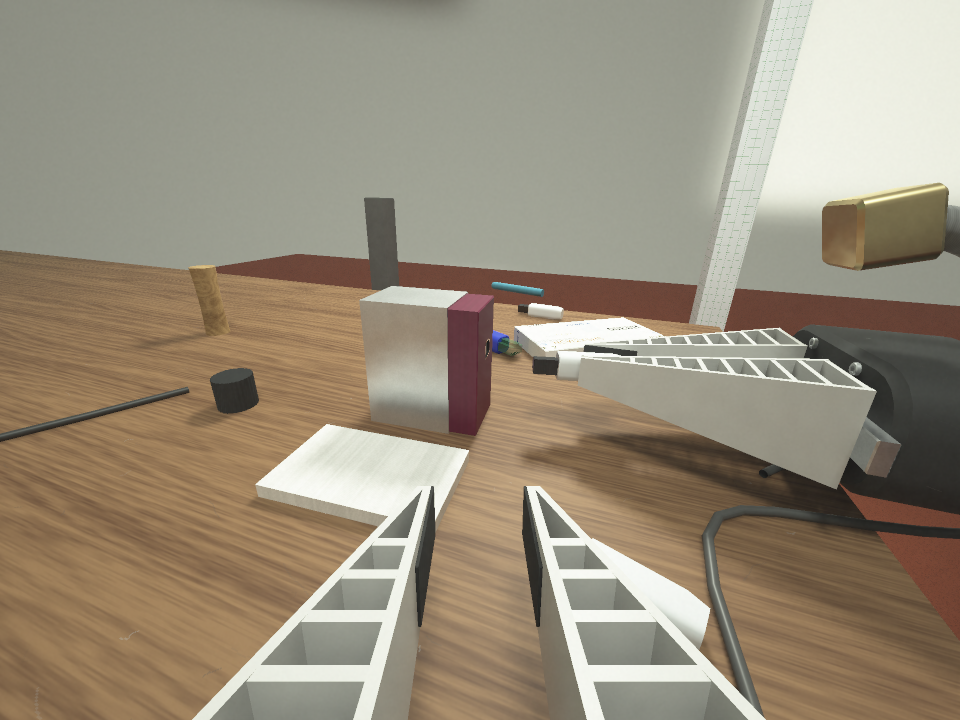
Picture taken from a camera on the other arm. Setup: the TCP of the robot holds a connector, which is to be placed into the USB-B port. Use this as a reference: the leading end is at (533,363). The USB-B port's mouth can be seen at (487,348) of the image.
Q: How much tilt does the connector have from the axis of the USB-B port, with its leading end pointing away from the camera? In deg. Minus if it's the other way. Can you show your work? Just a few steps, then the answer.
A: If it were straight, the connector would be seen about 85° from end-on
It's seen about 96° from end-on
Its rear end leans 96 - 85 = 11° further from the camera, so its leading end points nearer to the camera
=> -11
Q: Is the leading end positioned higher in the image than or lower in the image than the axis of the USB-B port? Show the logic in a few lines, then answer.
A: Leading end at (533,363), USB-B port at (487,348)
Gap along the axis ≈ 24.2 mm
Pushed straight in, it lands at (486,358)
Its miss has a component of 10.4 px toward the bottom of the picture
Scale that way ≈ 1.92 px/mm
Offset = 10.4 / 1.92 = 5.4 mm
=> Lower
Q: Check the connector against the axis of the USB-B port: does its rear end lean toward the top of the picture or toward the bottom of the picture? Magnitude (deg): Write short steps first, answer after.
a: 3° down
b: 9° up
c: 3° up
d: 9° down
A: Leading end at (533,363)
20 mm back along its center line: (572,366)
If it were straight, that would be at (573,368)
The difference has a component of 2.3 px toward the top of the picture
At about 2.0 px/mm, that's 2.3 / 2.0 = 1.2 mm
Its rear end leans asin(1.2 / 20) = 3° that way, so its leading end points toward the bottom of the picture
=> c
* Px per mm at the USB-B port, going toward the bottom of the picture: 1.9
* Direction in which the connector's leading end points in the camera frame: [-1.00, -0.06, 0.04]
